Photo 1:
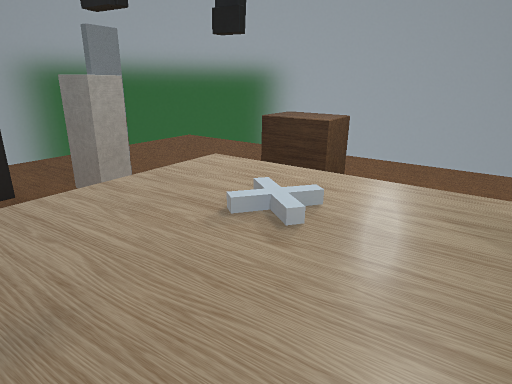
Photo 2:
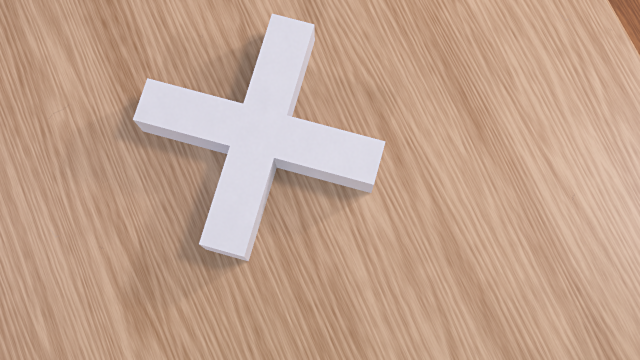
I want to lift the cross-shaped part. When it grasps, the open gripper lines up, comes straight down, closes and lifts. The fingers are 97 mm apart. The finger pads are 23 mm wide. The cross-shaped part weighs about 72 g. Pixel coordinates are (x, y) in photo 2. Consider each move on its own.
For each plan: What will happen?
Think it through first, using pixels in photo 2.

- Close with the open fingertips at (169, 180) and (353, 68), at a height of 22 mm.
Way in: clear.
Between the pads: nothing. They close 3 mm short of it.
Answer: The fingers miss it, and close on air.

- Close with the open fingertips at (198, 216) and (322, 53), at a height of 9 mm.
Way in: a finger hits the cross-shaped part at (314, 24).
Answer: A finger hits the cross-shaped part on the way in.
